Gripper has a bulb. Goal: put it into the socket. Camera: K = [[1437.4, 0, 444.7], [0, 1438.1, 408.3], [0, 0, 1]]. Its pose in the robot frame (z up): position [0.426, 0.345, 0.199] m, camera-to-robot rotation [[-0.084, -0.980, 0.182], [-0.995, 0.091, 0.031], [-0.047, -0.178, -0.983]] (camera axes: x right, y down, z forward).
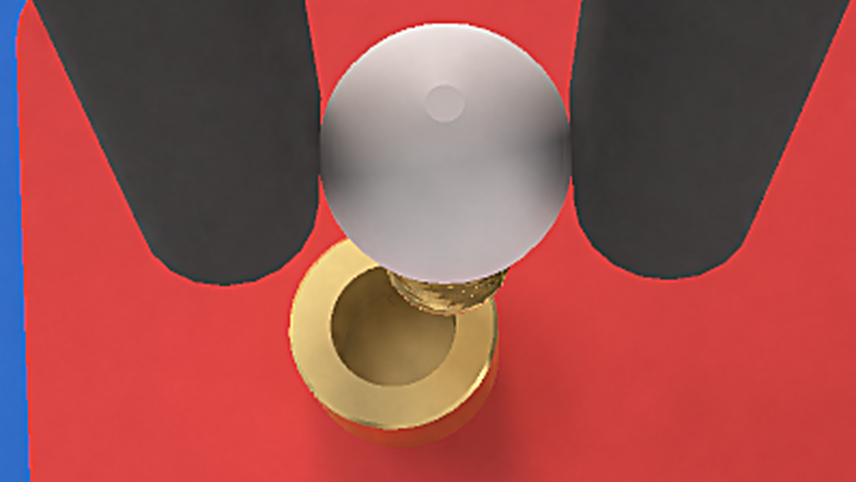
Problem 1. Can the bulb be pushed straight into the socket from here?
No. Tilt the bulb's back end 2° to the left, pivoting on its lower end. Move the bulb 6.5 mm to the left and 2.4 mm toward the bottom of the picture. Then guide it straight in.

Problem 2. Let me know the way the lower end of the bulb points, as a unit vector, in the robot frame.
[-0.02, 0.04, -1.00]

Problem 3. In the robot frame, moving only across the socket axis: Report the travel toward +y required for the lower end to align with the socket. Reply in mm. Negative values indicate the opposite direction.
6.6

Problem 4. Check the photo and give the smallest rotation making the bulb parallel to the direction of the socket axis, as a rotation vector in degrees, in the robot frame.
[-2, -1, 0]
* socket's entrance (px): (393, 324)
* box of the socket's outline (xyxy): [330, 264, 456, 386]
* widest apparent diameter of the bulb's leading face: 124 px
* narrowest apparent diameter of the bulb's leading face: 118 px
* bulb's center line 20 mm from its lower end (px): (446, 177)
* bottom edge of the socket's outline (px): (392, 386)
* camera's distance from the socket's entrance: 15.0 cm
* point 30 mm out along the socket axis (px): (363, 240)
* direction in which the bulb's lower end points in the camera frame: [0.01, 0.20, 0.98]

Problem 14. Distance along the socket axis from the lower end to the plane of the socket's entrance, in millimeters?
Unclear from nearly end-on: roughly 4 to 20 mm. A side view would settle it.
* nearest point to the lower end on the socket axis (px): (377, 281)
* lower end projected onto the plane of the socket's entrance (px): (455, 301)
